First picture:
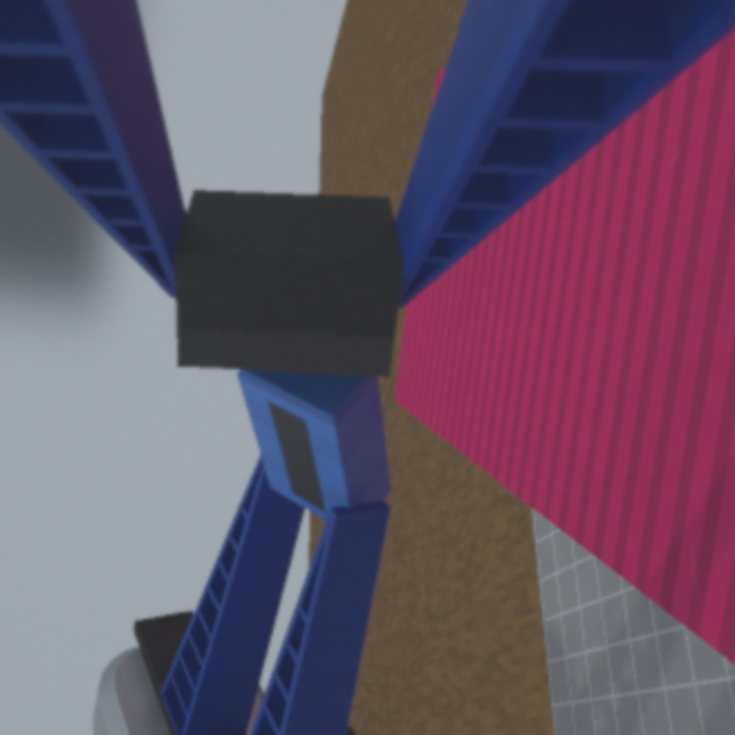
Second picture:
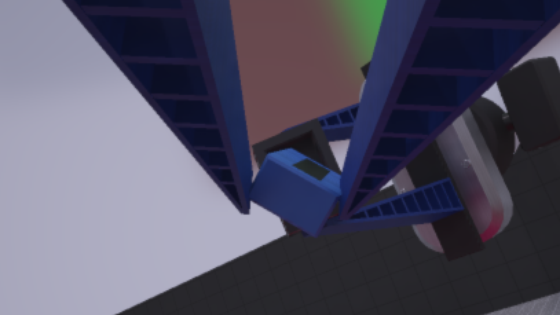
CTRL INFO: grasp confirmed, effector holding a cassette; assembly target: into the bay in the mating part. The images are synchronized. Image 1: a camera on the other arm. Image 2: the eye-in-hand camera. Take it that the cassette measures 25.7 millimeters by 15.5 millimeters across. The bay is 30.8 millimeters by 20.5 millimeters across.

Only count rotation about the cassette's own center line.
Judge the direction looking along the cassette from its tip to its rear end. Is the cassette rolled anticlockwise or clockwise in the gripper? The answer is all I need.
anticlockwise

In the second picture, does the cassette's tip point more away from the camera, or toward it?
away

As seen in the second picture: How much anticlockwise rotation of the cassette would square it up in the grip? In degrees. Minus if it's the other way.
25.2

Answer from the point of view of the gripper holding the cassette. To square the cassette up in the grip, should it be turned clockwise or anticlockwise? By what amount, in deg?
25.2 degrees anticlockwise

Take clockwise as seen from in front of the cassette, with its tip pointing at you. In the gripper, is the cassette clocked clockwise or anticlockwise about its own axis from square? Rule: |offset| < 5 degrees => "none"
anticlockwise
